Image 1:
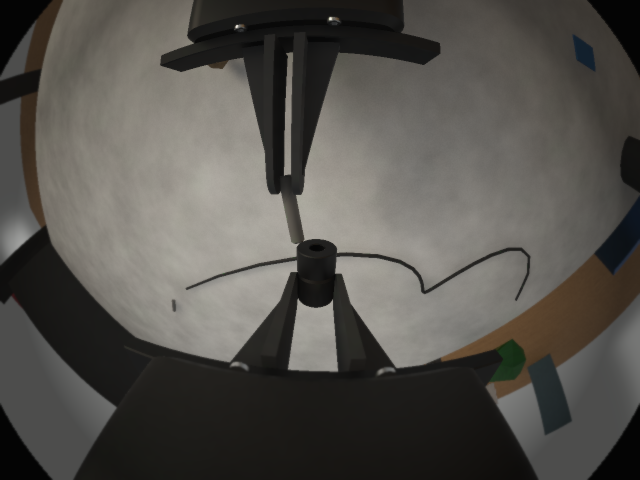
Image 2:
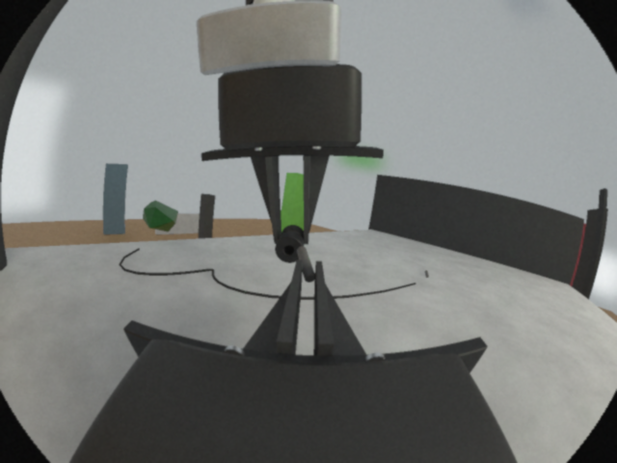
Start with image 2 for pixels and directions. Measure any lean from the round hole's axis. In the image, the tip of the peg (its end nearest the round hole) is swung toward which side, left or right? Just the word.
left
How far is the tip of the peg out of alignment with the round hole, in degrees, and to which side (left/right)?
13 degrees, left
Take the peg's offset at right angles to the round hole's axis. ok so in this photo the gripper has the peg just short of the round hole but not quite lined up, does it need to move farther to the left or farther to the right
farther to the left
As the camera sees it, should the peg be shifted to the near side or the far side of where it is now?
the far side
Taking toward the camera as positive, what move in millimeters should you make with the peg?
-3.4 mm
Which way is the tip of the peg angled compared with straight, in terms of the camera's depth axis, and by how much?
Toward the camera, 5°
